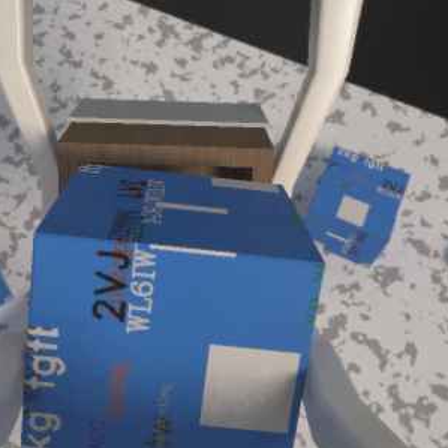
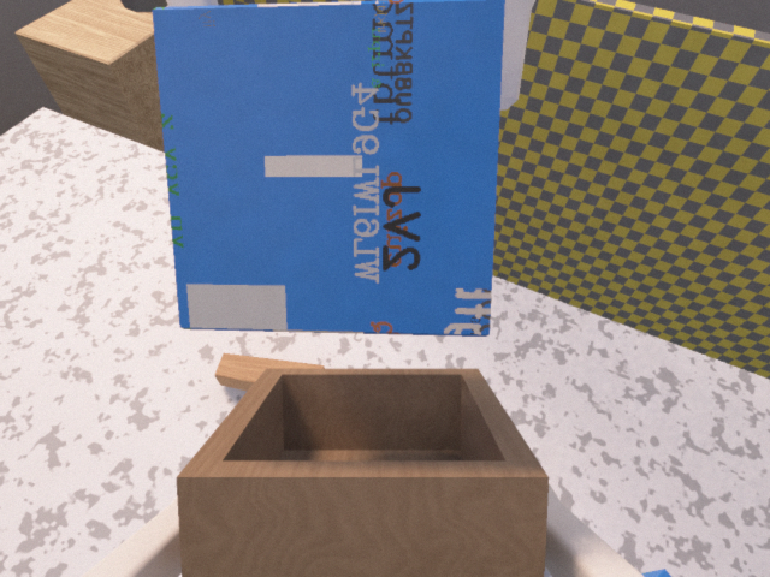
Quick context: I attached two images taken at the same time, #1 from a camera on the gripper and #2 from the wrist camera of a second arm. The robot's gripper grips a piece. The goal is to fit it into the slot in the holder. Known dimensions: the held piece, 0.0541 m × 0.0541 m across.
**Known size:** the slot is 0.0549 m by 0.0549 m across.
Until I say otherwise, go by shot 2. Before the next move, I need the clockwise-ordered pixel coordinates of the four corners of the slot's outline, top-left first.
(281, 374), (461, 374), (505, 460), (222, 460)

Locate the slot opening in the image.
(368, 408)

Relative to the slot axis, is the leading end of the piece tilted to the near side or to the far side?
Far side

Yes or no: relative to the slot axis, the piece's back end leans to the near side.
Yes

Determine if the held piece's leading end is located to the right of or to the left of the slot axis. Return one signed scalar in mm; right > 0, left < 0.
-3.5

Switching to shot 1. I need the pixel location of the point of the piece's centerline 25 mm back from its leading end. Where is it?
(169, 310)

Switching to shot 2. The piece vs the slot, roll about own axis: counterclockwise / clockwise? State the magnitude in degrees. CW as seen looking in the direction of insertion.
4.6° clockwise

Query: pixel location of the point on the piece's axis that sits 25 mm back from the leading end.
(351, 186)

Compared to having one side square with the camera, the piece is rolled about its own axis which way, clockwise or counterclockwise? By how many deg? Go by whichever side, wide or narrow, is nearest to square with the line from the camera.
8.4° clockwise

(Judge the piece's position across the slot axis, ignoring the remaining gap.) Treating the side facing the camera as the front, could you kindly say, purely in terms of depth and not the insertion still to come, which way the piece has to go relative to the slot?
Toward the back

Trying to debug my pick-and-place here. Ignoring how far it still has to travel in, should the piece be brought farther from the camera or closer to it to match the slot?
Farther

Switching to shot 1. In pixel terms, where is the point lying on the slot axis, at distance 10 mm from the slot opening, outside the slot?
(162, 258)

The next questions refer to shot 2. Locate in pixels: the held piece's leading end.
(353, 299)

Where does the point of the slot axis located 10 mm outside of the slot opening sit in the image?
(368, 369)

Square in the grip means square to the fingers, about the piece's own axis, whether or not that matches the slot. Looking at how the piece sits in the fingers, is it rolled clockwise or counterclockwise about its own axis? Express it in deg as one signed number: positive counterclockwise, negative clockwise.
-5.4

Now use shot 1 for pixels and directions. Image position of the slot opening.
(163, 244)

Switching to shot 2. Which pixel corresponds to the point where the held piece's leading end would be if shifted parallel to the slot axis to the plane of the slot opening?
(354, 419)

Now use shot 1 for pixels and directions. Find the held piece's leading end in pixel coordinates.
(171, 267)

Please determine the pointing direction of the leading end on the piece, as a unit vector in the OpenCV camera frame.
[0.00, -0.21, 0.98]

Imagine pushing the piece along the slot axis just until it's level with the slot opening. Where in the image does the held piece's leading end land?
(173, 224)
